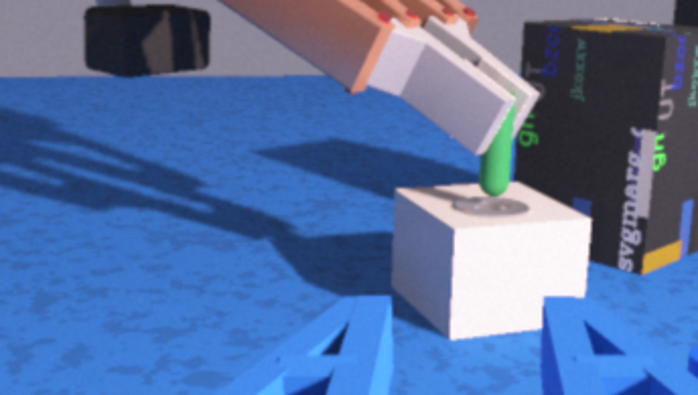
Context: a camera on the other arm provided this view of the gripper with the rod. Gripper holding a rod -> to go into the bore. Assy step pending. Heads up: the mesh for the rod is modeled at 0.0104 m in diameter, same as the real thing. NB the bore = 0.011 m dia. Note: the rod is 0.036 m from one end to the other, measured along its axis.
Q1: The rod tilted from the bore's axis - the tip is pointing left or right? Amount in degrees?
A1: 1° left
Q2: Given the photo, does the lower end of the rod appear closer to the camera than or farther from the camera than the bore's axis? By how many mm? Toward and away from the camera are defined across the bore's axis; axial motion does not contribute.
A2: Can't tell exactly from this view: somewhere between 10.0 mm closer and 2.0 mm farther. I'd look again from closer, or from another side.
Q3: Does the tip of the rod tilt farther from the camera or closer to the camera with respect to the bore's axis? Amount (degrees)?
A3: 0°
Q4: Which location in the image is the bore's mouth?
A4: [492, 205]
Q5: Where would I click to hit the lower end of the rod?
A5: [492, 196]
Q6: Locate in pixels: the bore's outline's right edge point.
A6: [508, 206]
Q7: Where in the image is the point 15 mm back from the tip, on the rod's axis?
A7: [495, 153]
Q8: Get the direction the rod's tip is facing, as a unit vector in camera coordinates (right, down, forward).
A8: [-0.06, 0.96, 0.27]
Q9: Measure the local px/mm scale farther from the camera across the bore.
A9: 0.7
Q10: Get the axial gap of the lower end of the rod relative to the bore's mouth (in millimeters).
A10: 3.3
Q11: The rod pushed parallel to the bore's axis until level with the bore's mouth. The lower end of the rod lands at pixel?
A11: [492, 205]
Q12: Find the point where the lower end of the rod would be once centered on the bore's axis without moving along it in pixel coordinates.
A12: [492, 196]
